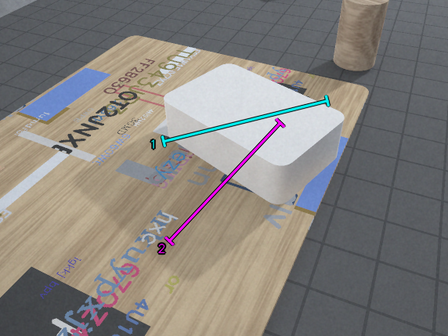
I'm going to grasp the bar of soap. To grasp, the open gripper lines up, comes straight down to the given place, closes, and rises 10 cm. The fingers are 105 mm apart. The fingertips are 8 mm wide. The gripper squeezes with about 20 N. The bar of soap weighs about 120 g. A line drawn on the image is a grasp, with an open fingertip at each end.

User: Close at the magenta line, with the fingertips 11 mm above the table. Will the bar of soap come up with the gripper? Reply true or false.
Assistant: false
